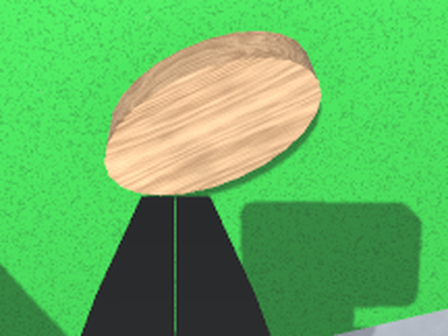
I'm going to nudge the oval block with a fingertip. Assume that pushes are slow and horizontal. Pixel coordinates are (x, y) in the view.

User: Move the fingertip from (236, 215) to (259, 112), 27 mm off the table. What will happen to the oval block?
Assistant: It slides, and turns counterclockwise by about 35° (seen from above).

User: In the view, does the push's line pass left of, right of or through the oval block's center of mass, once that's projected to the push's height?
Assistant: Right of it
